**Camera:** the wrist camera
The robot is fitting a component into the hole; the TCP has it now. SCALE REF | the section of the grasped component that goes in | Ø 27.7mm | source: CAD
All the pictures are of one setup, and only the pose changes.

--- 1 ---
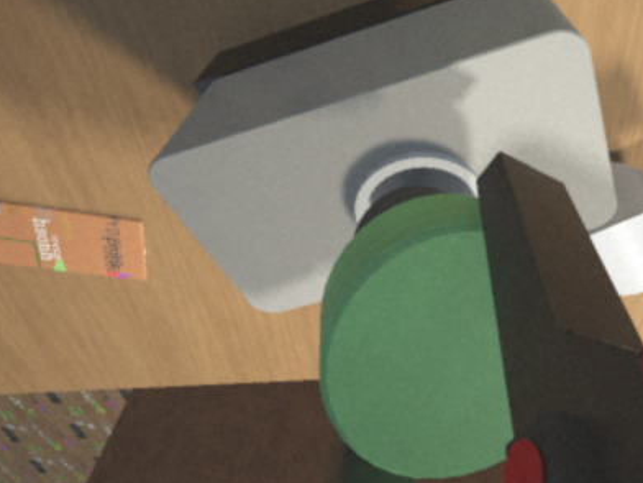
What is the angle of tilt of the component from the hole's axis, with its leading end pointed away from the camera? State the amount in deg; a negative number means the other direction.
22
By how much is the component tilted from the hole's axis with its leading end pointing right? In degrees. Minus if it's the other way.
-10
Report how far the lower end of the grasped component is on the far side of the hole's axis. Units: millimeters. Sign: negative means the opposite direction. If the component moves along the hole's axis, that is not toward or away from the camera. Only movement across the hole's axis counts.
-5.6
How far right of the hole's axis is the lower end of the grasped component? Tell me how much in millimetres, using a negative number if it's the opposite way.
-2.2

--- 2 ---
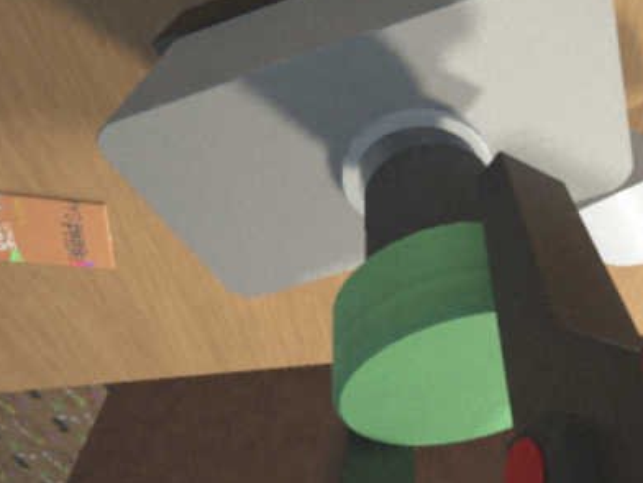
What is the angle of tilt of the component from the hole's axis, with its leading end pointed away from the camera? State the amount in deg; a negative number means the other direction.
-4
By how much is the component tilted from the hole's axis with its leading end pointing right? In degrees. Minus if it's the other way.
-4
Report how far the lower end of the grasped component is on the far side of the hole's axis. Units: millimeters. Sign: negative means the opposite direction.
-2.7
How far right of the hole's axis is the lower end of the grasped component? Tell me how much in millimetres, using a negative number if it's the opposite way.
1.7

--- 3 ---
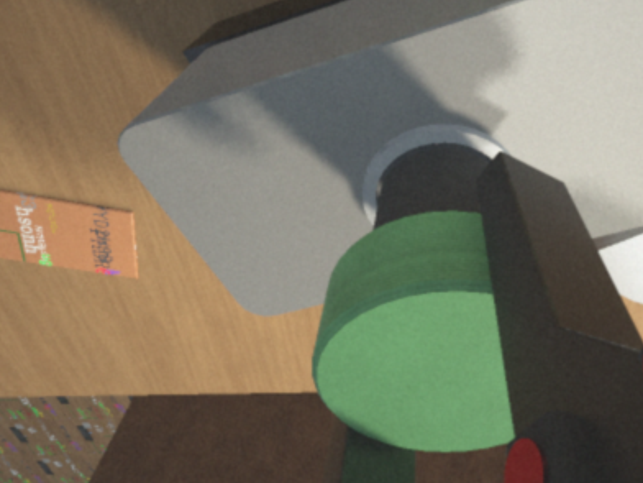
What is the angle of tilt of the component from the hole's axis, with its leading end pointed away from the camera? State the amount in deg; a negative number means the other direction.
0
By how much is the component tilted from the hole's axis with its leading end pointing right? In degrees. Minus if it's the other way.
0
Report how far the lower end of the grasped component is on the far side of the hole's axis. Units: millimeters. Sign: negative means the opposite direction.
0.0
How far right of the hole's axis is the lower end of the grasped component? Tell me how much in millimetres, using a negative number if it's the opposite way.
0.0

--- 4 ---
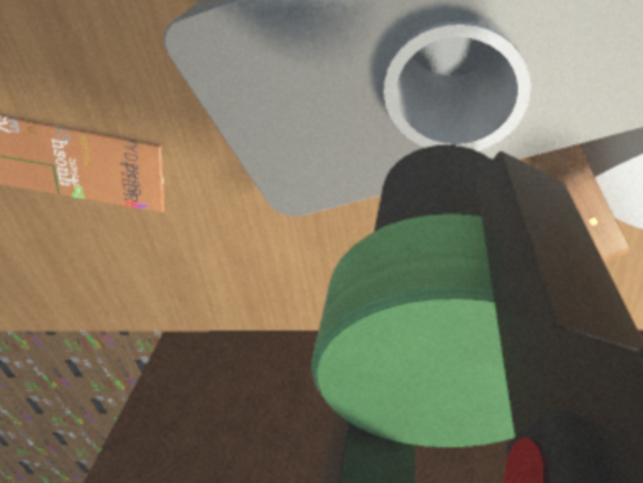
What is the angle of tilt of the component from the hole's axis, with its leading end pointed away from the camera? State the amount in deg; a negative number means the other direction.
-1
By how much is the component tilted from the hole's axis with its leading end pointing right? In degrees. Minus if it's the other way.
0
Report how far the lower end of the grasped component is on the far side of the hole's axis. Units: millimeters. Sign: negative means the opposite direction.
12.5
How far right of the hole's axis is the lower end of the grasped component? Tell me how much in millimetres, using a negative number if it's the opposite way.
-3.8

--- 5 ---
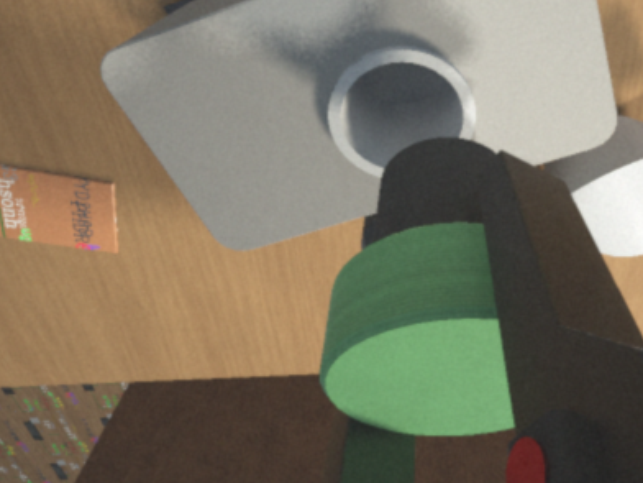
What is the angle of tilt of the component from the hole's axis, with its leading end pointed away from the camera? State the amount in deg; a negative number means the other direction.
-11
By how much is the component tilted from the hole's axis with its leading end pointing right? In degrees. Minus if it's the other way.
1
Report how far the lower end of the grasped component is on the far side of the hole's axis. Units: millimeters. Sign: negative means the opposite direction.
6.7
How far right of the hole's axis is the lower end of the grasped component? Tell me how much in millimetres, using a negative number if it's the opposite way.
8.6

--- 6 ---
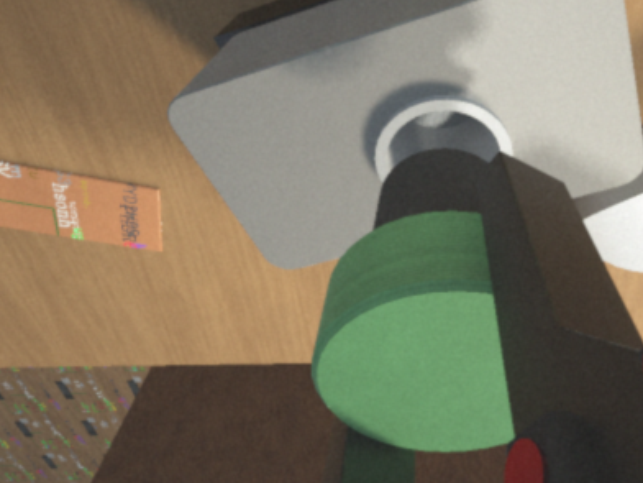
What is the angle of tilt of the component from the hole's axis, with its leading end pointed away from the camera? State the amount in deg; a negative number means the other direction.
0
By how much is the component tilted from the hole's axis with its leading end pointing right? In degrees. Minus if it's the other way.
0
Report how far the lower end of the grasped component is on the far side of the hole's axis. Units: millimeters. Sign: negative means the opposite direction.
-2.9
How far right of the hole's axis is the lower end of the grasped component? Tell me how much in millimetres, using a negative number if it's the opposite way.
-0.7

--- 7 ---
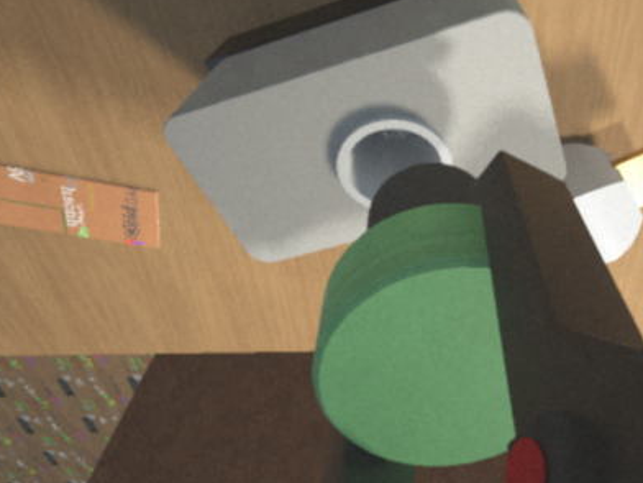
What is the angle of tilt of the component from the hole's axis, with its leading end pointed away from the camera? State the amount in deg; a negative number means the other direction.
9
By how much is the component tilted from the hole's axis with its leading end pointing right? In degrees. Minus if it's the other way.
-4
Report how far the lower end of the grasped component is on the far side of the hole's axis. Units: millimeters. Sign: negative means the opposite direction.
-14.5
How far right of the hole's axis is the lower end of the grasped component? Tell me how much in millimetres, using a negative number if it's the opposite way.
9.3

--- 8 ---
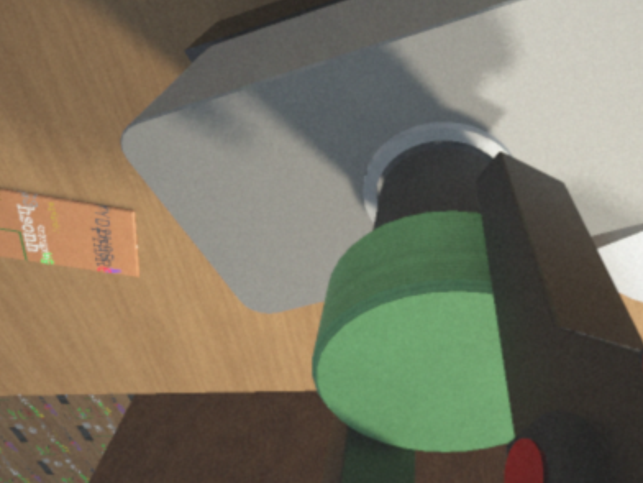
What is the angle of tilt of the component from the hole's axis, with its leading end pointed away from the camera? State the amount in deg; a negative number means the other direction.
0
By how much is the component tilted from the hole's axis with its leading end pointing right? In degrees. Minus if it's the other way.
0
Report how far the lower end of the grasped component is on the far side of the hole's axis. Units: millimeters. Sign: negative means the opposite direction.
-0.1
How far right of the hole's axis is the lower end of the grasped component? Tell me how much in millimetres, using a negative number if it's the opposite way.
-0.1
